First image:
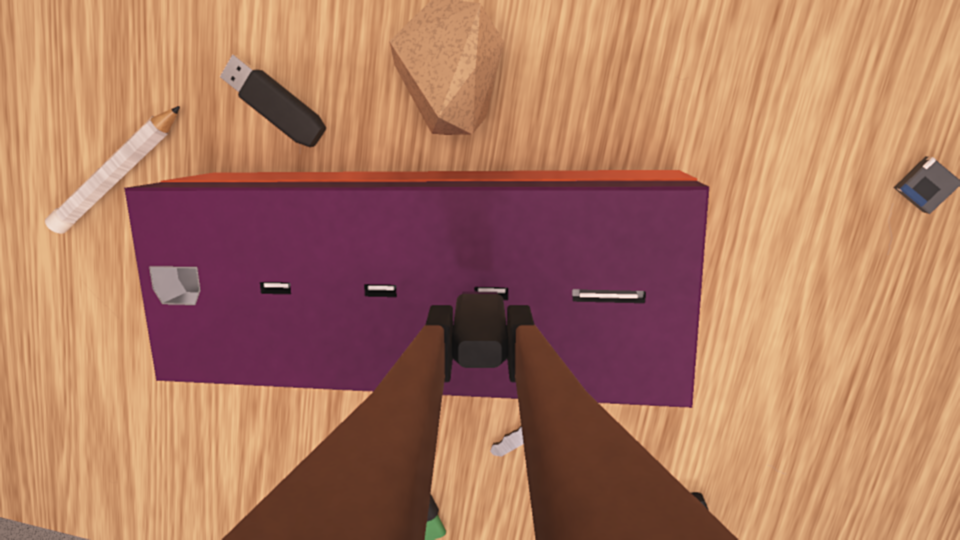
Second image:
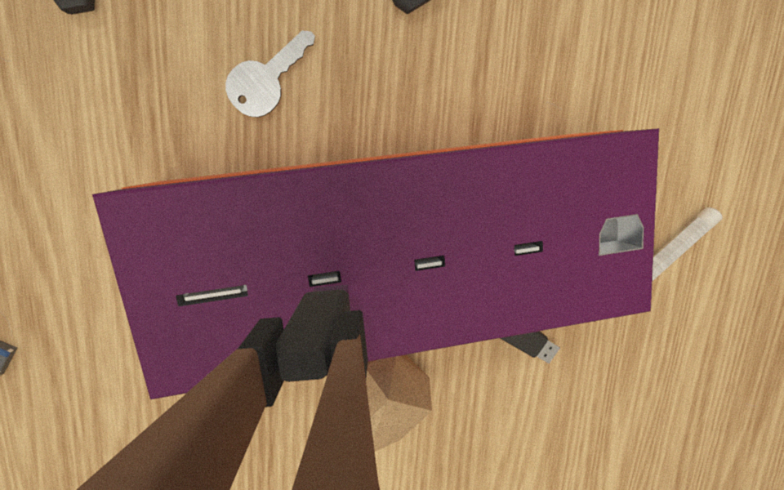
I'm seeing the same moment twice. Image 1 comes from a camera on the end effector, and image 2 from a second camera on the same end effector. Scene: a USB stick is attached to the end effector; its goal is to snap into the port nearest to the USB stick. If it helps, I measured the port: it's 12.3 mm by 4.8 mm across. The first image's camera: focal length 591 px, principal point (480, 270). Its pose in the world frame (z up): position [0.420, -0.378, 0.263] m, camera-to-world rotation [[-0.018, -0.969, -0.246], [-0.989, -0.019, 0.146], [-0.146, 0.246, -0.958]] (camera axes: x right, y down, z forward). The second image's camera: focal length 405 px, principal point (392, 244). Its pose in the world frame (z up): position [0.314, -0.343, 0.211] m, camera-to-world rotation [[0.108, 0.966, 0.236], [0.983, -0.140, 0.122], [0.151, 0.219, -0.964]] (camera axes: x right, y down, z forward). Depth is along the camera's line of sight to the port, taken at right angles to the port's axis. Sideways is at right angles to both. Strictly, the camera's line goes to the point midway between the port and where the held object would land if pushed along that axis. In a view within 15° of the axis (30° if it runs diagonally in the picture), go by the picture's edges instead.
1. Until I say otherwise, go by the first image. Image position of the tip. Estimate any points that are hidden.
(480, 297)
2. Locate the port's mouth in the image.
(491, 293)
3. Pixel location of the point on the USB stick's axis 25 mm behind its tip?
(480, 321)
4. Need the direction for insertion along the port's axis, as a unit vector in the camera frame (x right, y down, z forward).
[0.15, -0.25, 0.96]
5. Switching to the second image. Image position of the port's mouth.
(324, 278)
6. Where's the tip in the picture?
(332, 291)
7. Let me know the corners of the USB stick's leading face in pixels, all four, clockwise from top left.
(314, 287), (348, 284), (349, 296), (316, 299)
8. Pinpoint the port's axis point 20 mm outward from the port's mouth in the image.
(324, 296)
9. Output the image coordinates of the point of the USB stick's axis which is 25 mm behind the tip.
(320, 321)
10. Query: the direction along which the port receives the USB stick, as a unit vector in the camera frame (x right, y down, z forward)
[-0.15, -0.22, 0.96]
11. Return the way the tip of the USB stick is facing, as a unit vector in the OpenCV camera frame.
[-0.01, -0.24, 0.97]
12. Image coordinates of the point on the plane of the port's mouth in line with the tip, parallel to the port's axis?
(331, 282)
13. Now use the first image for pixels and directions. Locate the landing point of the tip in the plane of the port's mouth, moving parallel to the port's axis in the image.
(484, 288)
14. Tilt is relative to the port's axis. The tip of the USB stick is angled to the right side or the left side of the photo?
It is angled to the left side.
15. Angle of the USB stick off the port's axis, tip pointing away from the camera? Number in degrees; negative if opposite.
+4
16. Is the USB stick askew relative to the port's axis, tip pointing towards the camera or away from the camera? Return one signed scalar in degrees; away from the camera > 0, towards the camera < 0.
+4
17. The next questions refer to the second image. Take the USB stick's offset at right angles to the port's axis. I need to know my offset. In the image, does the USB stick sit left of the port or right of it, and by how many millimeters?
Right of it, 2.7 mm
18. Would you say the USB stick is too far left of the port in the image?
No
